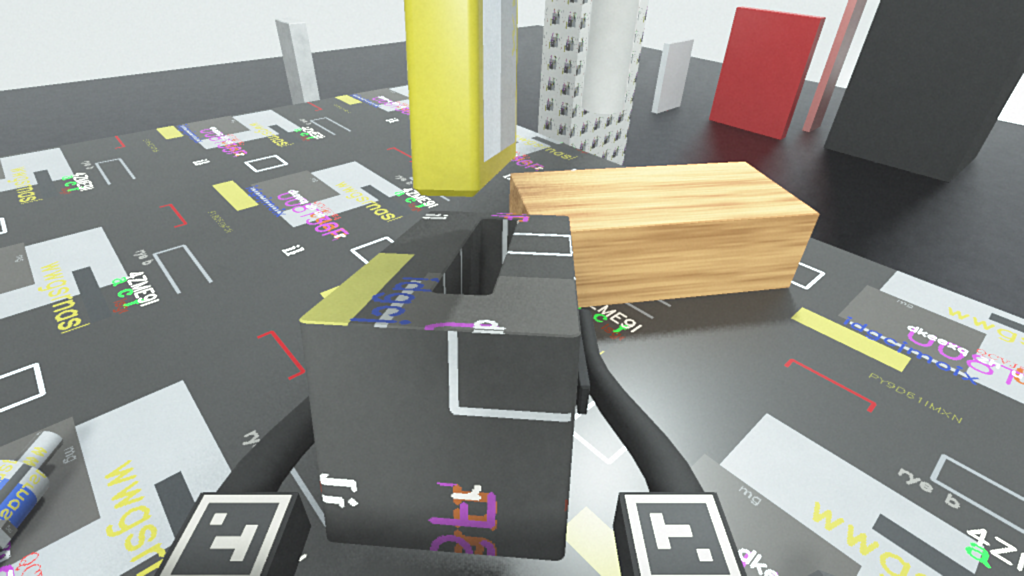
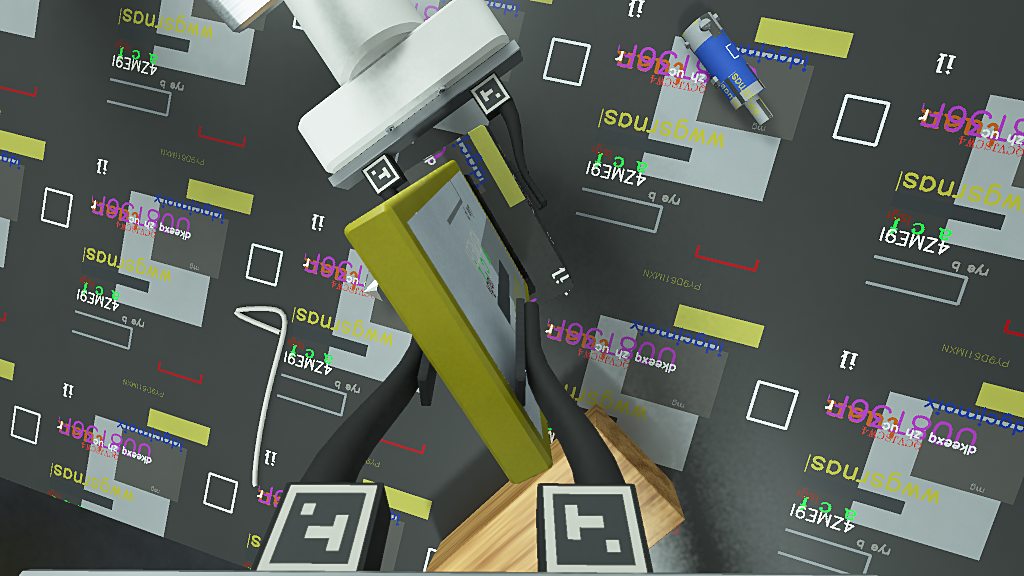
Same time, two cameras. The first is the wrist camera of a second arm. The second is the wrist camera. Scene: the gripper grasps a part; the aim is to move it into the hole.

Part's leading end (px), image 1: [478, 172]
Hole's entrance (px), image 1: [485, 246]
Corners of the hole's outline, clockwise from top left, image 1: [481, 217], [518, 218], [490, 295], [429, 292]
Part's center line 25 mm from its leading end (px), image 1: [477, 47]
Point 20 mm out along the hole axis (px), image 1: [485, 164]
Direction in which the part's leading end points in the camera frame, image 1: [-0.01, 0.95, 0.32]
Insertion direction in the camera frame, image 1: [-0.02, 0.94, 0.33]
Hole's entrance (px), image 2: [494, 239]
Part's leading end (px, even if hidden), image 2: [482, 230]
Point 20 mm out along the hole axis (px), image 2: [492, 248]
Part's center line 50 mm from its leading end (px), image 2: [477, 256]
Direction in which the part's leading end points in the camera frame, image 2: [-0.02, -0.30, 0.95]
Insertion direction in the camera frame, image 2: [0.00, -0.30, 0.95]
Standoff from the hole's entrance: 0.0191 m
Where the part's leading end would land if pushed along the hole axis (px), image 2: [484, 223]
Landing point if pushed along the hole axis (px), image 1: [478, 256]
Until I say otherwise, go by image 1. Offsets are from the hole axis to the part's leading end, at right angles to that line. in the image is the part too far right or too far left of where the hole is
too far left
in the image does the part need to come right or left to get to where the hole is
right
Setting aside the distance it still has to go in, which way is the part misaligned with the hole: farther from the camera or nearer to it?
Nearer
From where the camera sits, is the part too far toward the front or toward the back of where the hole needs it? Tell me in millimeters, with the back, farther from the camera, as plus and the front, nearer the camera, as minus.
-9.3 mm
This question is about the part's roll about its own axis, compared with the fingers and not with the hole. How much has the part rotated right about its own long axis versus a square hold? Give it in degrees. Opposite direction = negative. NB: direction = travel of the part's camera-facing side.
29
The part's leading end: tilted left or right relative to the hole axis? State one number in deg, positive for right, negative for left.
1
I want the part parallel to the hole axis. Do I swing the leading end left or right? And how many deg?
Left, 1°
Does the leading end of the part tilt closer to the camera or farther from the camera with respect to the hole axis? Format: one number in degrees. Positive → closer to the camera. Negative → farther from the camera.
0
